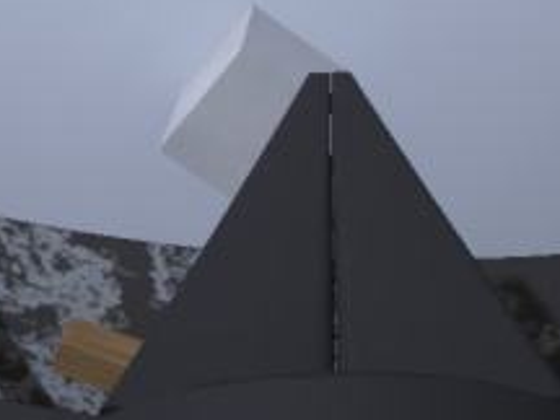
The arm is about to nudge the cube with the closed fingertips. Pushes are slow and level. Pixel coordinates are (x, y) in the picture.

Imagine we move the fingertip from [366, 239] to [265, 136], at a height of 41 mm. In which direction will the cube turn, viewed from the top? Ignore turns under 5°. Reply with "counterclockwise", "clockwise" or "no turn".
no turn
